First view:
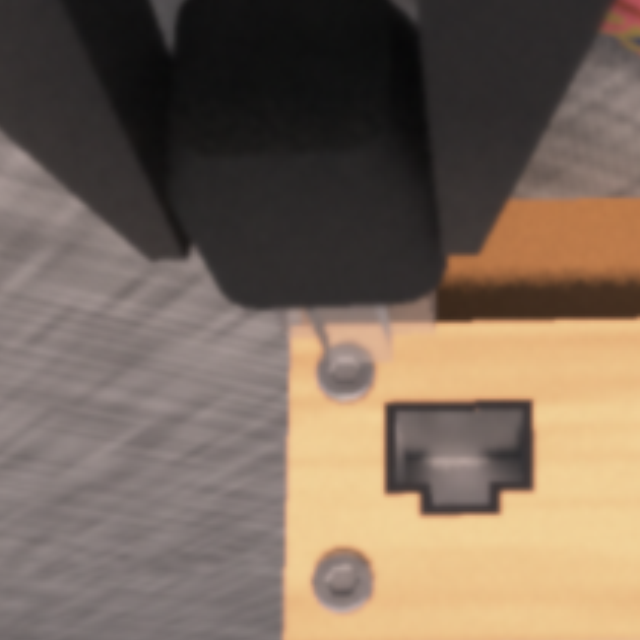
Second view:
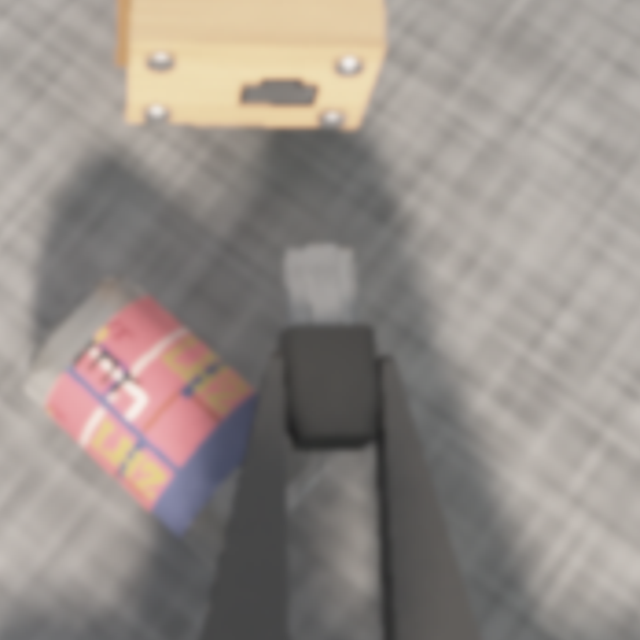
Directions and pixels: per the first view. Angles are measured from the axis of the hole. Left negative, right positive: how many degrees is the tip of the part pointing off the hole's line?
3°
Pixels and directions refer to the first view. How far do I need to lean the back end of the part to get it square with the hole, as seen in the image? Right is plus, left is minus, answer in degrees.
3°
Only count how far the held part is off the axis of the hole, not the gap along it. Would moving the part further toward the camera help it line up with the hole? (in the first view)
Yes
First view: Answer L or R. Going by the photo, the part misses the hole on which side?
L
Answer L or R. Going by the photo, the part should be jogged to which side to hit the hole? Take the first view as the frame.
R
